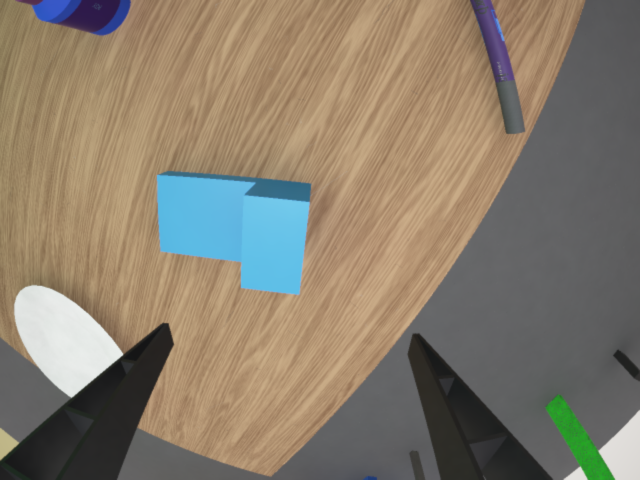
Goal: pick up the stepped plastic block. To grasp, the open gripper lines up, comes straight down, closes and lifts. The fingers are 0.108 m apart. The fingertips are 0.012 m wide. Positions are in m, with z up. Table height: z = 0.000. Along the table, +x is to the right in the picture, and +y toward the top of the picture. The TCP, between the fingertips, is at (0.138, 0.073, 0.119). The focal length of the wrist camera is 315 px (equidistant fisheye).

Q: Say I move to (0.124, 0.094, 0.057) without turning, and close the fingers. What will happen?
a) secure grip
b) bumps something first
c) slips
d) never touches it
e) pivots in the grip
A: d
